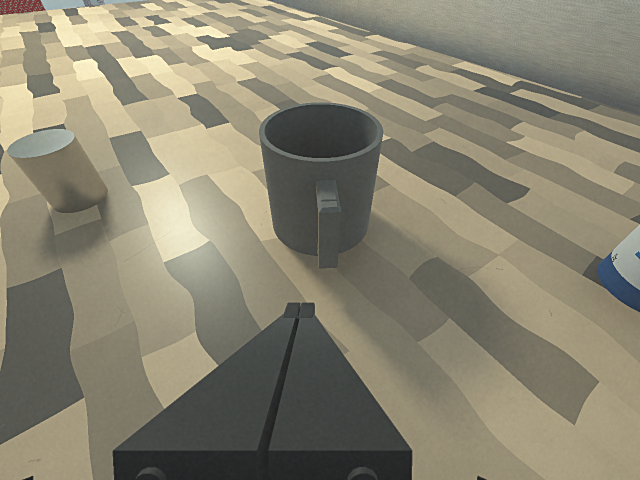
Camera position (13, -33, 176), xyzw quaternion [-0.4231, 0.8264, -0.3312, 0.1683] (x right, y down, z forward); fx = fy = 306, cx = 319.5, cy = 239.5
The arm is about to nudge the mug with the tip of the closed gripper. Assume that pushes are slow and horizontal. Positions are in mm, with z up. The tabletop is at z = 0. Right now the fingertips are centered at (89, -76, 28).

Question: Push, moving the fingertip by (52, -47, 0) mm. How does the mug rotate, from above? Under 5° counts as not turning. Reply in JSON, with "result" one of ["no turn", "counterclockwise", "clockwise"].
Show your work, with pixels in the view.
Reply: The push goes from (301, 313) to (316, 225).
In the view, it goes mostly up.
The center of mass is at (321, 191). Projected to the push's height, it's at (321, 198).
The push's line passes through the center of mass.
Pushing up, through the center of mass, slides it with almost no turn.
Answer: {"result": "no turn"}

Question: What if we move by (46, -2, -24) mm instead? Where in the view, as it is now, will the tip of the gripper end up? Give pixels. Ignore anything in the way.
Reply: (269, 281)
